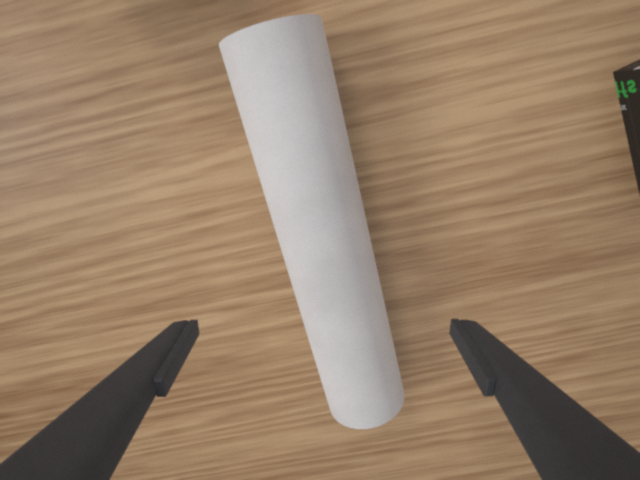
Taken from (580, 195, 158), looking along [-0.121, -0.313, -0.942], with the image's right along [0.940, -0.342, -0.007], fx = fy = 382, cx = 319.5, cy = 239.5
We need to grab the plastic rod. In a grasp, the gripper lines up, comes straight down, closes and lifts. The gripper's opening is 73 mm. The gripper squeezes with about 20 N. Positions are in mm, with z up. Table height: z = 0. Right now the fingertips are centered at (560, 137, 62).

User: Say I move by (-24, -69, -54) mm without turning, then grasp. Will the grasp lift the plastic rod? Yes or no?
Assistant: No
